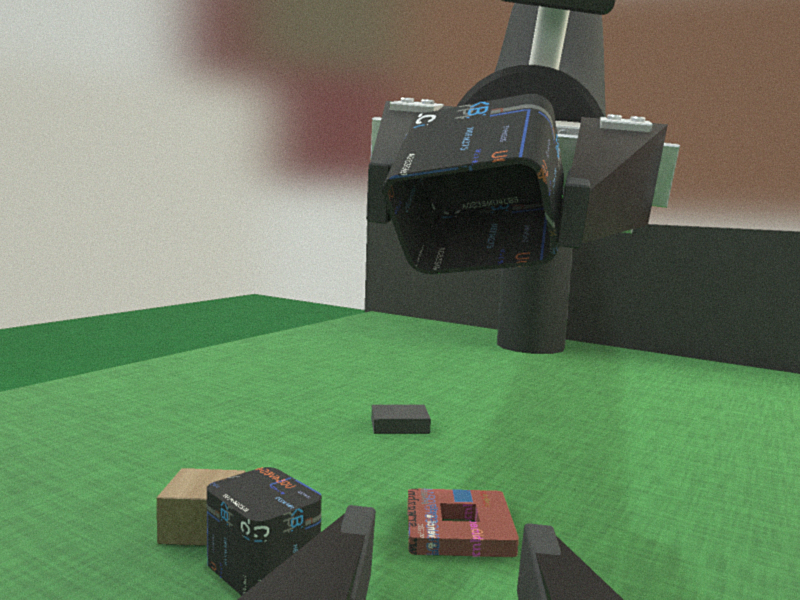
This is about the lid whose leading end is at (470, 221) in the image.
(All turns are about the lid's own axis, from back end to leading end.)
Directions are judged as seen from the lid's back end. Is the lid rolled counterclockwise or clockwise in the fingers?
clockwise

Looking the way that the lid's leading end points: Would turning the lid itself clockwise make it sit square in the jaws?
no
